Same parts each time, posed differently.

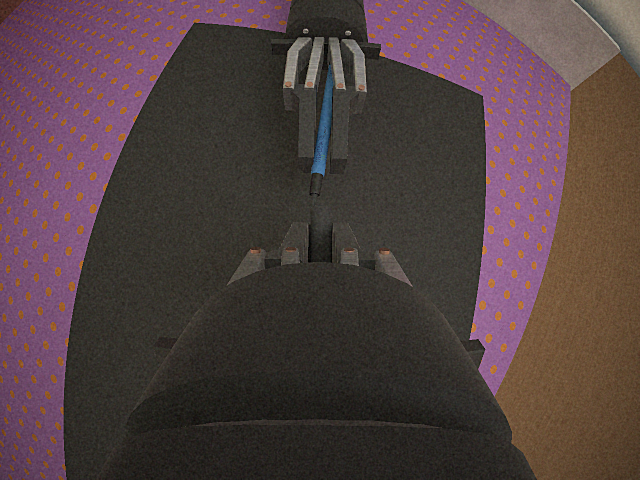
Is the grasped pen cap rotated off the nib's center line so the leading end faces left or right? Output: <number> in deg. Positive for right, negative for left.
-8
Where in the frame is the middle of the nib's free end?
(312, 208)
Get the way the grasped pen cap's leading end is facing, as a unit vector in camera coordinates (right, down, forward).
[0.01, -0.98, 0.21]

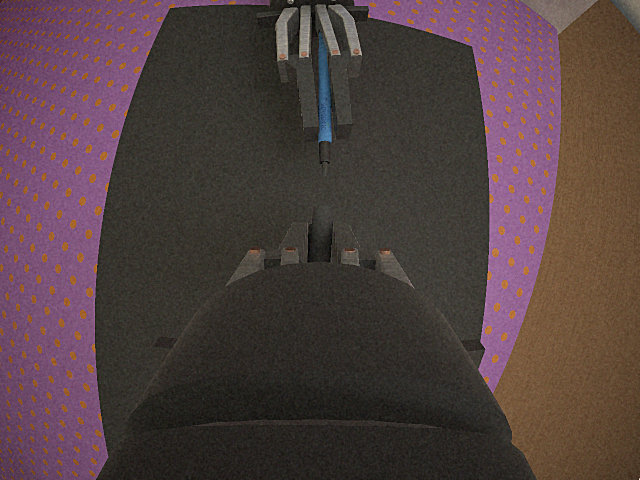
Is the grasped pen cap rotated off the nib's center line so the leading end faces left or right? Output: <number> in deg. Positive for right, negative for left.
4
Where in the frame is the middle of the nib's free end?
(324, 176)
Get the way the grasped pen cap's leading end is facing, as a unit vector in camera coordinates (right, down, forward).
[0.08, -0.96, 0.25]

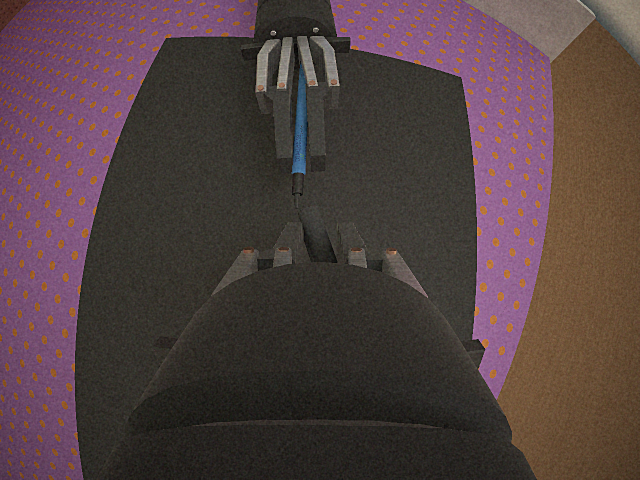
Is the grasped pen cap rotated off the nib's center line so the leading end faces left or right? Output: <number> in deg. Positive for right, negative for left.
-21
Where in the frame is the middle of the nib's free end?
(296, 208)
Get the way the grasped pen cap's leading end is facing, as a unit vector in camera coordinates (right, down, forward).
[-0.32, -0.93, 0.18]

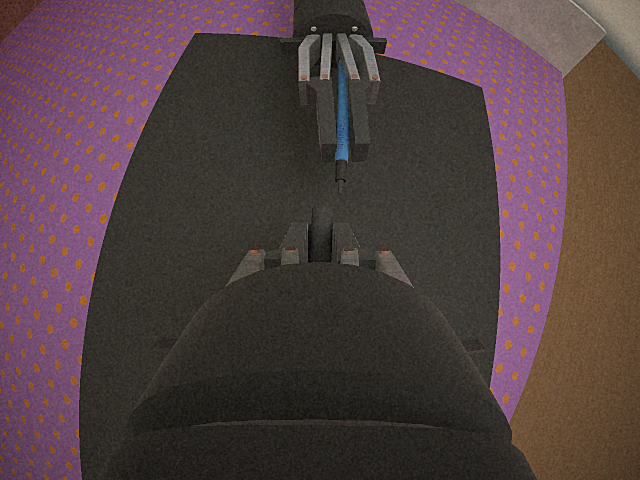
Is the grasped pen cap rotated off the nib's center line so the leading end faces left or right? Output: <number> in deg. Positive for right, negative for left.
-1
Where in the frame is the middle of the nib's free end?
(340, 194)
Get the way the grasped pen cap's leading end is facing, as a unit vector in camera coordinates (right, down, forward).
[0.05, -0.98, 0.19]

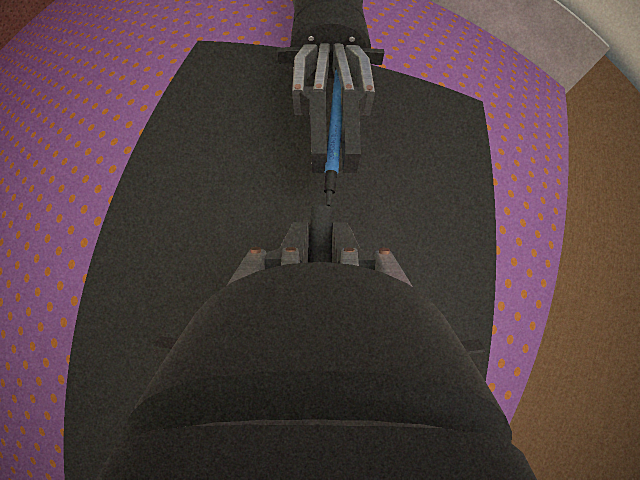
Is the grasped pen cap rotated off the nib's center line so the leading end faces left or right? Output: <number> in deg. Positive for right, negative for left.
-5
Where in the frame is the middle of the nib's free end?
(328, 205)
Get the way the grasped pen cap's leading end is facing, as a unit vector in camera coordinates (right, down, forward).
[0.01, -0.98, 0.21]

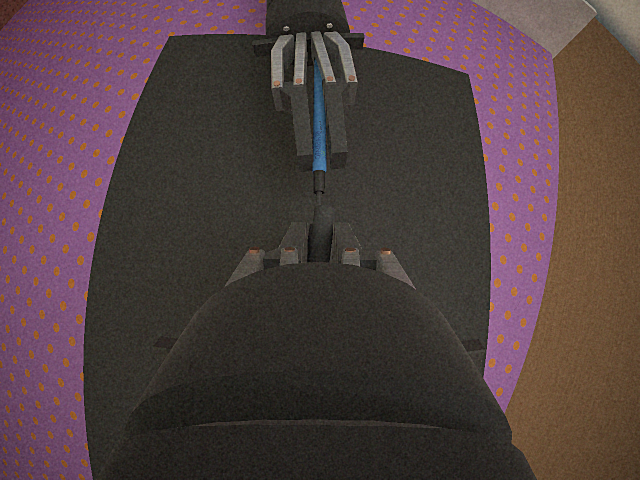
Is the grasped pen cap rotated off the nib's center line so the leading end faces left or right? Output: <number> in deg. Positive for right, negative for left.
7
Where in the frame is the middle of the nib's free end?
(318, 206)
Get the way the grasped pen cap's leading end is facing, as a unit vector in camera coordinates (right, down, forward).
[0.13, -0.97, 0.21]
